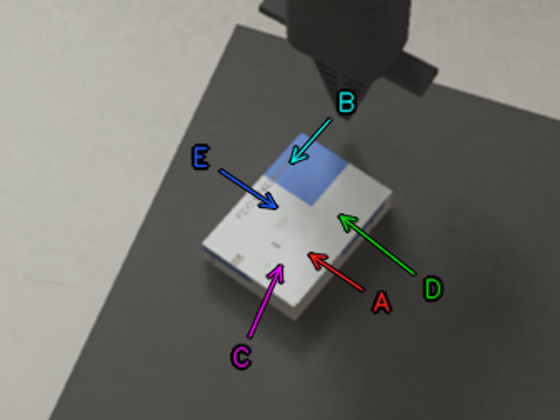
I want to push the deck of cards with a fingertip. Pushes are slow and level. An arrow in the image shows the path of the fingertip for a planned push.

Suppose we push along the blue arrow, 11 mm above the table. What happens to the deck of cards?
It slides along with almost no turn.
